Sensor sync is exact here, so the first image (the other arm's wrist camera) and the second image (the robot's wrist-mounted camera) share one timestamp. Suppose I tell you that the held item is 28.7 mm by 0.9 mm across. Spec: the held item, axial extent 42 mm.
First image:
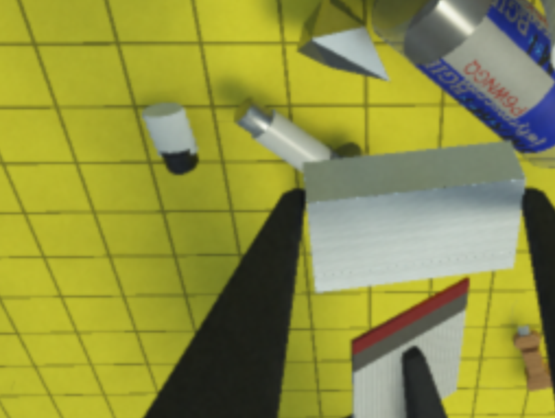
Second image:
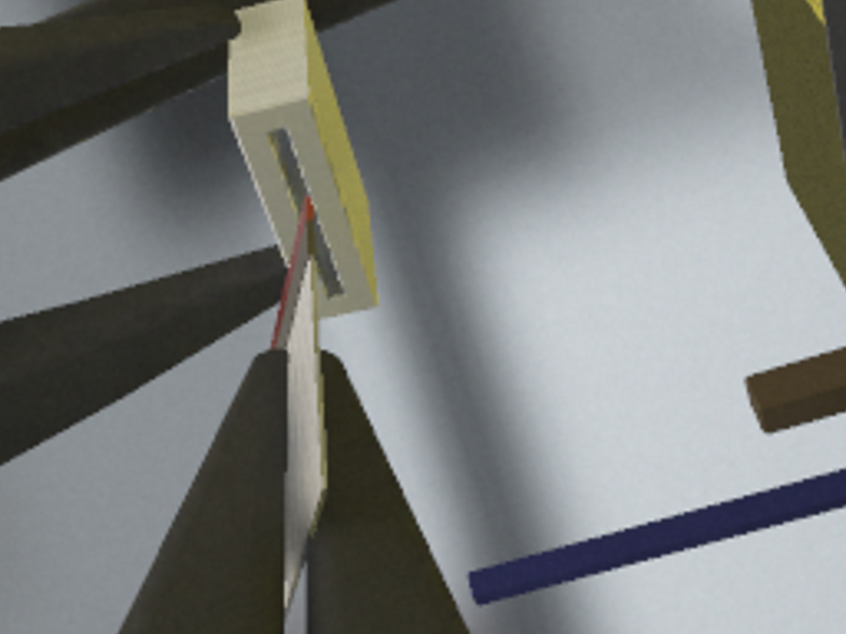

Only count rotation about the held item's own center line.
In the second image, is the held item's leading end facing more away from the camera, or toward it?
away

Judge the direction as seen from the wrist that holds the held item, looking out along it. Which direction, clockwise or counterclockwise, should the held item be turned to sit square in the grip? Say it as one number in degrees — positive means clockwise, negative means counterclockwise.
-8

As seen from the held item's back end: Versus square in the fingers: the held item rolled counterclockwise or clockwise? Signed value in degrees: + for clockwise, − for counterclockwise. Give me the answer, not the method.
8

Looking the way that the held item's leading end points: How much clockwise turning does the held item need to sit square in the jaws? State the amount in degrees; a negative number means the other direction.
-8
